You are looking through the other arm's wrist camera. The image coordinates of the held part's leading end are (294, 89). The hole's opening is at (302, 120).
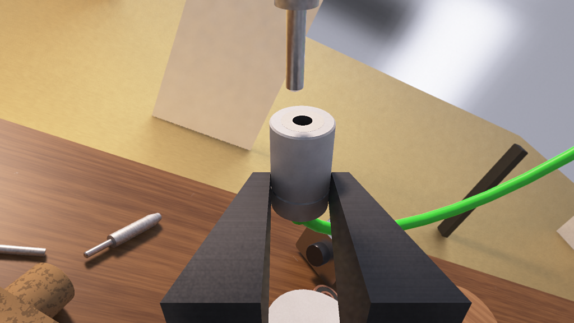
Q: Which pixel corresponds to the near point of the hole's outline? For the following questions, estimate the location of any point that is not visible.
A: (302, 125)
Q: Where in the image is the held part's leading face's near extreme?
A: (294, 91)
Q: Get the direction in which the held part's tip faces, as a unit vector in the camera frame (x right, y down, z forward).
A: [0.00, 0.80, 0.60]
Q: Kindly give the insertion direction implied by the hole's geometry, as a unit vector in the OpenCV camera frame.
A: [0.00, 0.81, 0.59]
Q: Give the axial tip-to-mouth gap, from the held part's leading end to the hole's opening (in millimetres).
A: 8.1 mm
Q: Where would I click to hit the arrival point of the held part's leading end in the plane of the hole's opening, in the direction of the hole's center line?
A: (293, 120)
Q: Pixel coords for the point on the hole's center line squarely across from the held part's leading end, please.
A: (303, 88)
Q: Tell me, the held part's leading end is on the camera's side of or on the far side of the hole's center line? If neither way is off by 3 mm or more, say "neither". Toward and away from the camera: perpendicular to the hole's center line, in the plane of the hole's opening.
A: neither
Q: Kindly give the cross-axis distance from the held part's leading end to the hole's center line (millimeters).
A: 2.0 mm
